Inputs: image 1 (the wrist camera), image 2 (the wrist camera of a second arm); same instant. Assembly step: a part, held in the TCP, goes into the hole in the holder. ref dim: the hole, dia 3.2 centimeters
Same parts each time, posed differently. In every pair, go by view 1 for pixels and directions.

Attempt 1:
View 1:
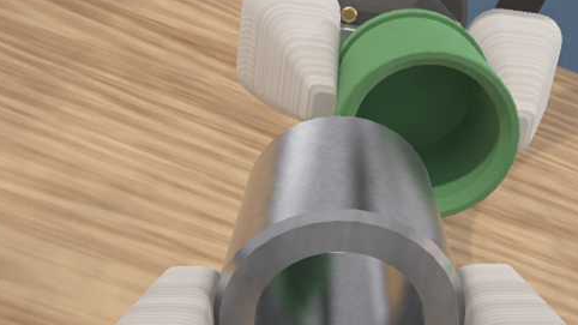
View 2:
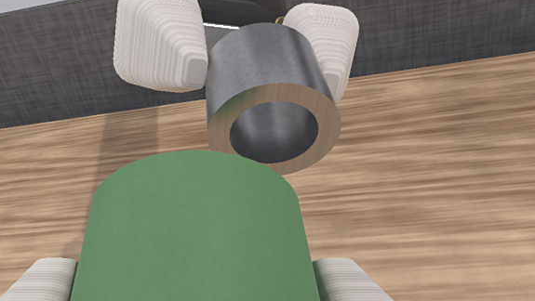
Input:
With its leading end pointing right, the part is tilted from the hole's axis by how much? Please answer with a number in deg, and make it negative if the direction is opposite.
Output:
0

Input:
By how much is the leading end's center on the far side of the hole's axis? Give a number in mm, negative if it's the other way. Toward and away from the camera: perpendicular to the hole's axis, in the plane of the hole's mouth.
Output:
-3.5

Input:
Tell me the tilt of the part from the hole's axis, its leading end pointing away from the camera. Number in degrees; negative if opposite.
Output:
-2
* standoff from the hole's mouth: 23.4 mm

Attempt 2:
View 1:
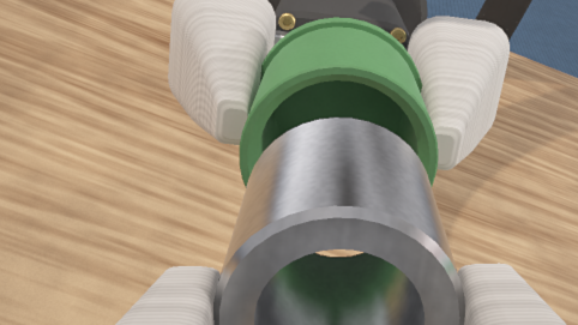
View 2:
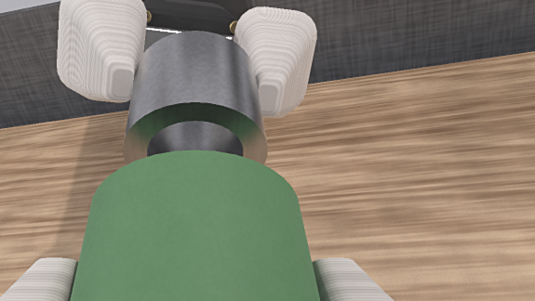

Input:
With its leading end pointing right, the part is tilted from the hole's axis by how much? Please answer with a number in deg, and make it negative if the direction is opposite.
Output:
0

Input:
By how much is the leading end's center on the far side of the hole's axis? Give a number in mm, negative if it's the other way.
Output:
0.0

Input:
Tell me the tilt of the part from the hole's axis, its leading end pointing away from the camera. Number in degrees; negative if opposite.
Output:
0
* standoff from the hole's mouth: 15.1 mm

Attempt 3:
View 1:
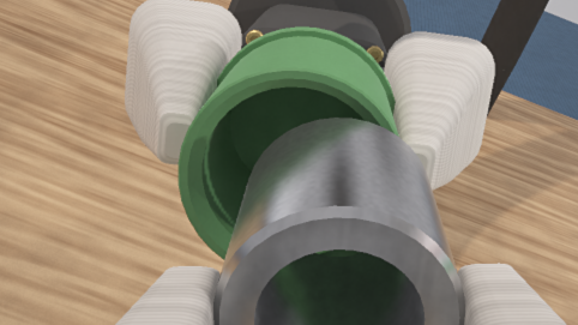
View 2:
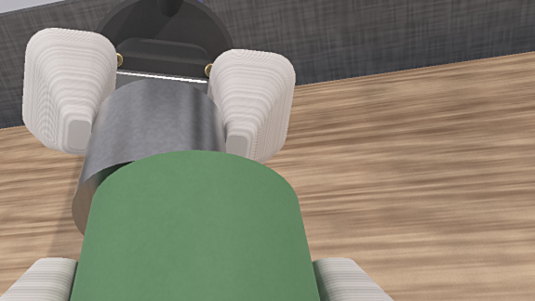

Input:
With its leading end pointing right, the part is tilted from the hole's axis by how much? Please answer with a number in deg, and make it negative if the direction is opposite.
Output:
0

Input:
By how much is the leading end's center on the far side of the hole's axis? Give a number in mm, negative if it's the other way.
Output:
2.9

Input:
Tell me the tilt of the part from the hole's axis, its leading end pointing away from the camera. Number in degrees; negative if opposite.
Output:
-5
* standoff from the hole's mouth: 1.5 mm

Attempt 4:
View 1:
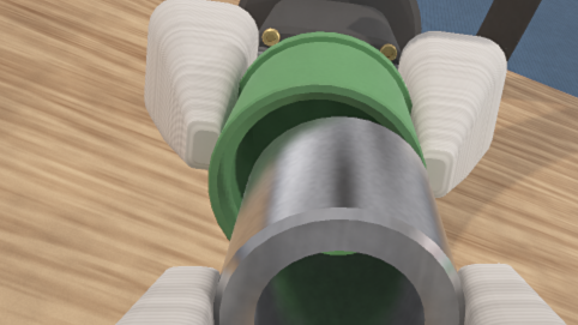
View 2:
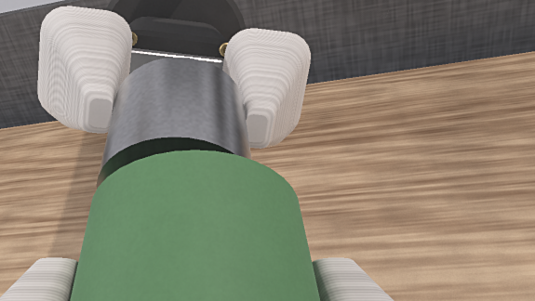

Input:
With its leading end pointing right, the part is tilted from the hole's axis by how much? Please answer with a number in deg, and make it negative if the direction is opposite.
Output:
0

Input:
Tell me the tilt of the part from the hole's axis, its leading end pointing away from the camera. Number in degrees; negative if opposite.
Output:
-3
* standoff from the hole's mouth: 4.8 mm

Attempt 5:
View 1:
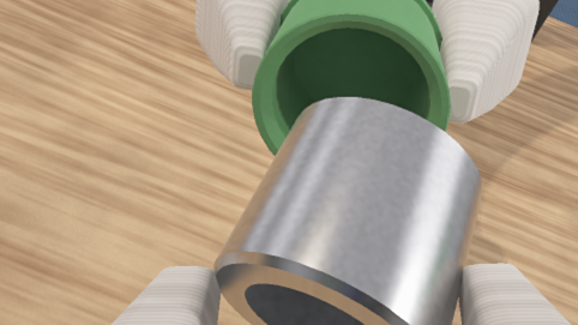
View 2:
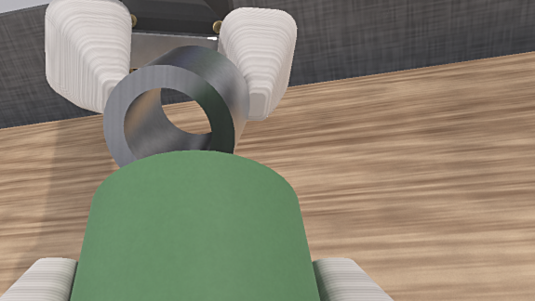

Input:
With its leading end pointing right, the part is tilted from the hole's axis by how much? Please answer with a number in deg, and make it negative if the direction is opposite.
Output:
17

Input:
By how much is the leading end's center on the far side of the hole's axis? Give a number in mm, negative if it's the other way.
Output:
-0.4

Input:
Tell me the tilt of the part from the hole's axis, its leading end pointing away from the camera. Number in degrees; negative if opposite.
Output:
-24
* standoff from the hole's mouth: 20.7 mm
